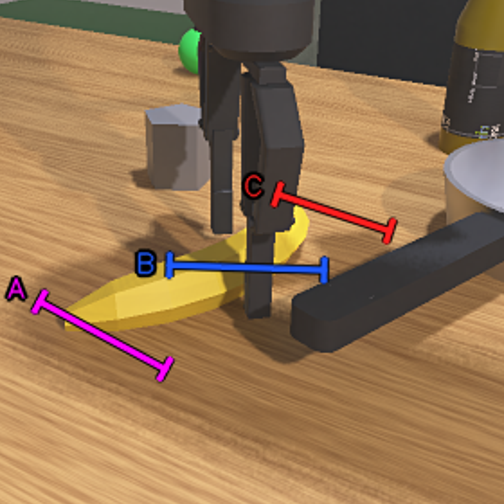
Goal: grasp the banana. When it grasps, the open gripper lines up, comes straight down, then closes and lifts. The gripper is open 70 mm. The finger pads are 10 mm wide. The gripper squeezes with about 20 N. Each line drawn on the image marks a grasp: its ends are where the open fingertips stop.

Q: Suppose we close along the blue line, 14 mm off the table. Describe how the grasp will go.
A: It slips out of the fingers as they lift.
